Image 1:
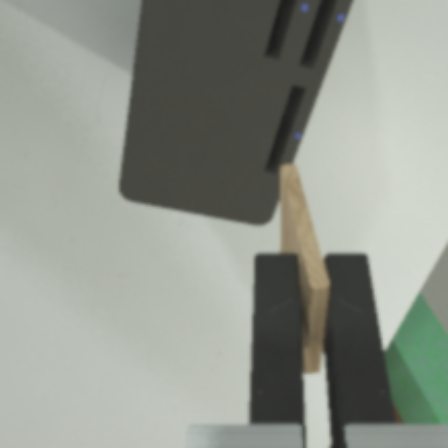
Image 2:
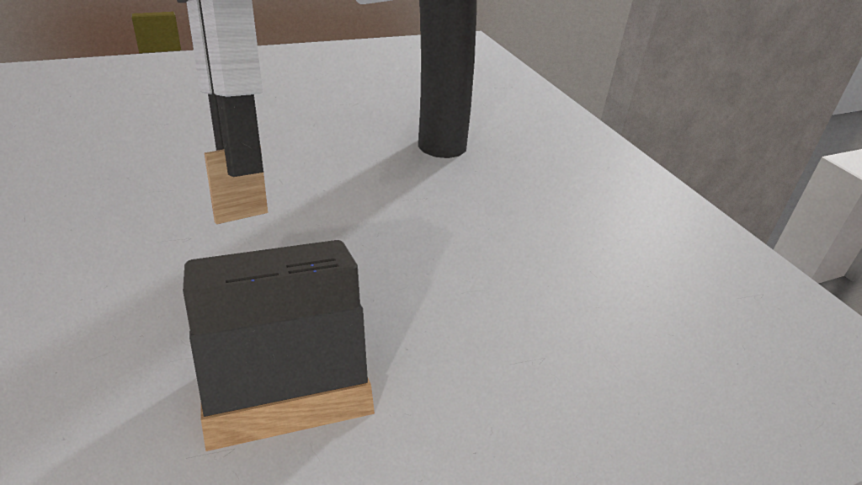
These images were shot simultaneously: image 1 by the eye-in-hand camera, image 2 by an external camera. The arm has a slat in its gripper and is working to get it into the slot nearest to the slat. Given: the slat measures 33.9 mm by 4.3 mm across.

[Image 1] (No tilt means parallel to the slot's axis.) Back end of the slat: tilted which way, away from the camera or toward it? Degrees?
Away from the camera, 2°
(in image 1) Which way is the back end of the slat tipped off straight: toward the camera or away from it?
The back end is tipped away from the camera.
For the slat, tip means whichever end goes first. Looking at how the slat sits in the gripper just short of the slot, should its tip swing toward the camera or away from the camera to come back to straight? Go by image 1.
Its tip should swing 2° away from the camera.
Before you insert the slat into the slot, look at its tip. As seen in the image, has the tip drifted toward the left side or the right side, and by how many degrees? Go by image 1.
The left side, 5 degrees
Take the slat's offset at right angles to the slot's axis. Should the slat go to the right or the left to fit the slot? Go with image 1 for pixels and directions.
It should go to the right.
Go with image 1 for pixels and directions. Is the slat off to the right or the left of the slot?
It's off to the left.
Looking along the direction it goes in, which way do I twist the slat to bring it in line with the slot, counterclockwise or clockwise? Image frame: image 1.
Twist it 16° clockwise.
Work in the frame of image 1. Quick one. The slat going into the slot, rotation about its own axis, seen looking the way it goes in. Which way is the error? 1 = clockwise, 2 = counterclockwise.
2
